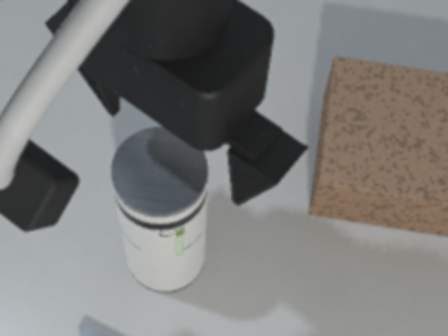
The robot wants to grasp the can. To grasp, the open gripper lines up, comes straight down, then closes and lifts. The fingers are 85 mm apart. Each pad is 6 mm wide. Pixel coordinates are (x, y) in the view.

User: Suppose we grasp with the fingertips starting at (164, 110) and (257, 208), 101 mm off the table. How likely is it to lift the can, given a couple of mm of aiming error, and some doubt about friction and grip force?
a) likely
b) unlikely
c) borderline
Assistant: b
